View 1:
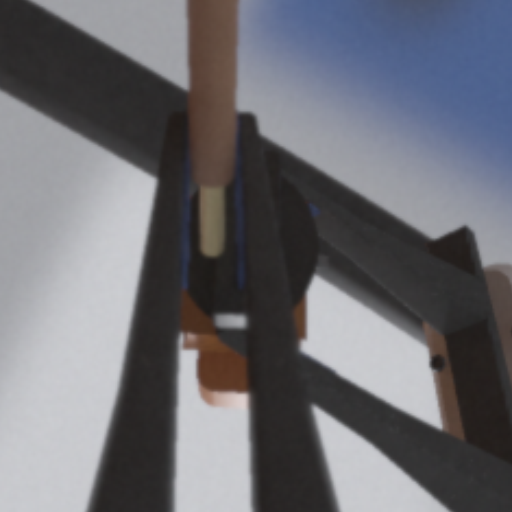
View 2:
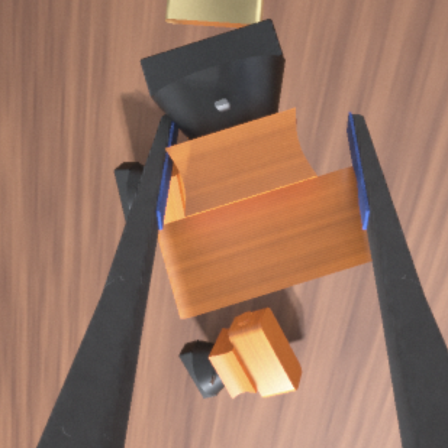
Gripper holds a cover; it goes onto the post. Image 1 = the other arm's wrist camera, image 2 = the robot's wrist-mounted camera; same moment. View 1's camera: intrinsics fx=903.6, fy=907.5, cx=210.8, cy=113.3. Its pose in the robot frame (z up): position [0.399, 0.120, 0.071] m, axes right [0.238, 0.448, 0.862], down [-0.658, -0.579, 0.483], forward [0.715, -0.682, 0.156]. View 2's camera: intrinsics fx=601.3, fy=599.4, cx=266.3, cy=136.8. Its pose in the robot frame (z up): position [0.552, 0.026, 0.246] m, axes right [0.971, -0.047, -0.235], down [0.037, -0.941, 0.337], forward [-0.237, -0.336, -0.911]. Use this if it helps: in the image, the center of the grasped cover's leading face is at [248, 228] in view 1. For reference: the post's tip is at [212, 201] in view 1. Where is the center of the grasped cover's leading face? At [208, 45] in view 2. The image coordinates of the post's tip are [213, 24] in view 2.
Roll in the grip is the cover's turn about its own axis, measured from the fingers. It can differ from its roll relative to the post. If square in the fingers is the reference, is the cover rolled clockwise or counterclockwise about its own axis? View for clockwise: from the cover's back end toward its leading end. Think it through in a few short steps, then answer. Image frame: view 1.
Across its leading end, its midline runs from [217, 227] to [279, 230]
Square in the fingers, that would run from [216, 229] to [279, 228]
So it's rolled about 4° counterclockwise
So: counterclockwise

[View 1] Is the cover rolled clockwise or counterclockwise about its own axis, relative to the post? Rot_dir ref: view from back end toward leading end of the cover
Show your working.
Across its leading end, its midline runs from [217, 227] to [279, 230]
Matched to the post, that would run from [216, 229] to [279, 228]
So it's rolled about 4° counterclockwise
So: counterclockwise

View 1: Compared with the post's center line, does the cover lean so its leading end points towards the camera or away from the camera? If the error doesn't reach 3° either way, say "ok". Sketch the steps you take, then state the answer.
Leading end at [248, 228]
50 mm back along its center line: [243, 300]
If it were straight, that would be at [241, 377]
The difference has a component of 68.8 px away from the camera
At about 3.83 px/mm, that's 68.8 / 3.83 = 18.0 mm
Its back end leans asin(18.0 / 50) = 21° that way, so its leading end points towards the camera
So: towards
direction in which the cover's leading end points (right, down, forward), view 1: [-0.01, -0.44, -0.90]
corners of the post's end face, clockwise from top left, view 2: [165, 18], [260, 24], [260, 29], [167, 23]
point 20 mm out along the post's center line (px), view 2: [207, 102]
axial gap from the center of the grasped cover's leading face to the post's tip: 7.2 mm
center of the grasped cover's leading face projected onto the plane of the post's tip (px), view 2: [211, 15]
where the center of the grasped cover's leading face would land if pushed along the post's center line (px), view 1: [249, 201]
